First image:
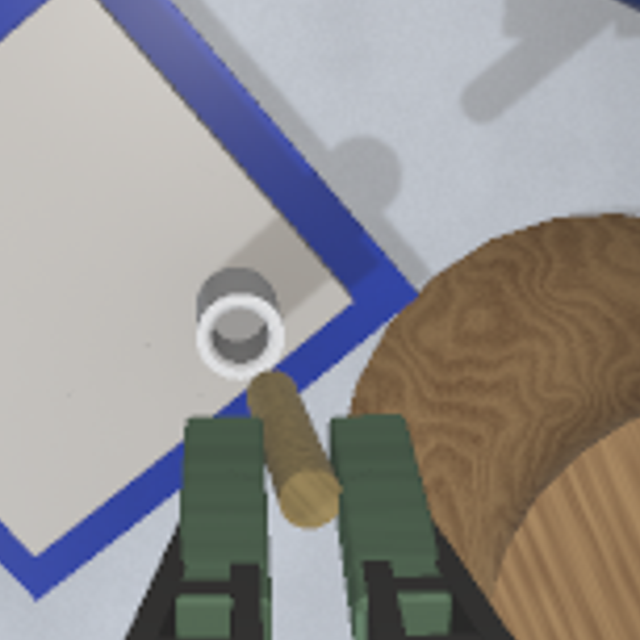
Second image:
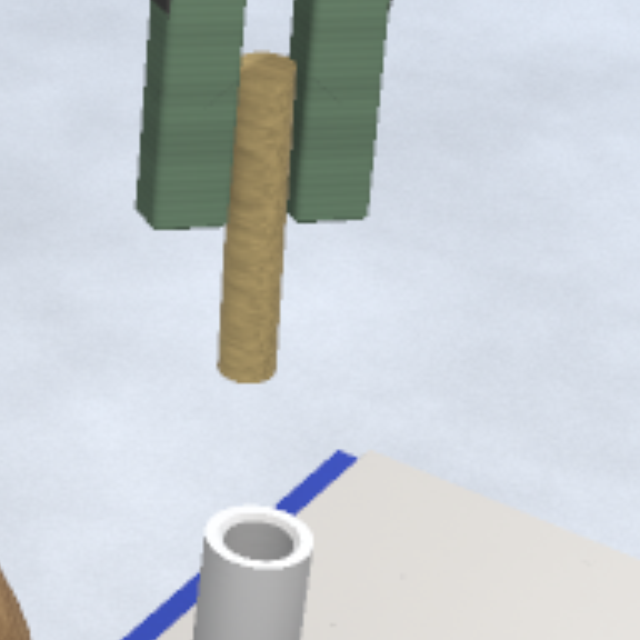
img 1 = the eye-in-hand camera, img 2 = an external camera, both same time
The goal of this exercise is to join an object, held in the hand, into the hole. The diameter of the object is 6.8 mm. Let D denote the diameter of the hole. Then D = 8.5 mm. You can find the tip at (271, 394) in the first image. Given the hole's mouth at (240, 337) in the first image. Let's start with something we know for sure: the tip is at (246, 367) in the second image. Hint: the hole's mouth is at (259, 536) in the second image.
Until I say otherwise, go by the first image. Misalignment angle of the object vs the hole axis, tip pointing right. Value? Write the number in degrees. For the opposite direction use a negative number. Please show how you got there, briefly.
Tip at (271, 394)
30 mm back along its center line: (299, 470)
If it were straight, that would be at (285, 471)
The difference has a component of 14.0 px right
At about 8.91 px/mm, that's 14.0 / 8.91 = 1.6 mm
Its back end leans asin(1.6 / 30) = 3° that way, so its tip points left
Answer: -3
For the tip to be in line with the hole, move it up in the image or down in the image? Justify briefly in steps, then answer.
Tip at (271, 394), hole at (240, 337)
Gap along the axis ≈ 22.7 mm
Pushed straight in, it lands at (263, 350)
Its miss has a component of 13.3 px down in the image
Scale that way ≈ 6.56 px/mm
Offset = 13.3 / 6.56 = 2.0 mm
Answer: Up
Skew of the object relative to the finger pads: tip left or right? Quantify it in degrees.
4° left
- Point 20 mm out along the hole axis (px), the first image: (245, 374)
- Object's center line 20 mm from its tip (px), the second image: (255, 218)
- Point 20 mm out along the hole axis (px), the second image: (277, 394)
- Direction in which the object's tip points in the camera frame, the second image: [-0.02, 0.89, 0.46]
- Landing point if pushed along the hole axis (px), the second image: (227, 529)
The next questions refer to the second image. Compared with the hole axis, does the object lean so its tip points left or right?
Right
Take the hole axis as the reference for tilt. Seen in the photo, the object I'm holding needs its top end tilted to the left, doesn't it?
No
